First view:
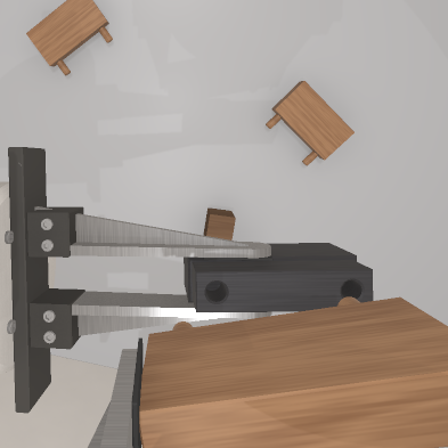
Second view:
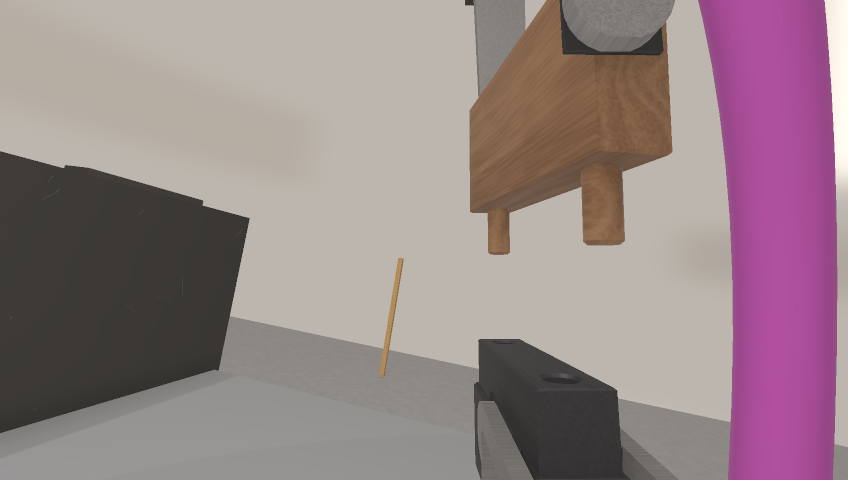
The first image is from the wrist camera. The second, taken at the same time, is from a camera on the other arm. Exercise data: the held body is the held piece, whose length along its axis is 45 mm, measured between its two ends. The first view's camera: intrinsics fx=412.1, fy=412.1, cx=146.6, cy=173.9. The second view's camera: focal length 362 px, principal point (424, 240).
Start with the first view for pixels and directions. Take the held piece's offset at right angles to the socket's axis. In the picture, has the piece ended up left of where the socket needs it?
Yes
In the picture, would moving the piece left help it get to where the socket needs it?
No
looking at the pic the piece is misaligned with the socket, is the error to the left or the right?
to the left
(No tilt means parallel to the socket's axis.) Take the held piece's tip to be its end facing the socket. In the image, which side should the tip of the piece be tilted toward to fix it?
Left
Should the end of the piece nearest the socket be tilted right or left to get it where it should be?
left
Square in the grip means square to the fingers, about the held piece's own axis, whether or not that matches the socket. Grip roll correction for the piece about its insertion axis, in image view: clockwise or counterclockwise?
clockwise
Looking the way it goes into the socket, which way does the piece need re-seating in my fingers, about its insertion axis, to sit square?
Clockwise
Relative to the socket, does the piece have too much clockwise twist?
No.
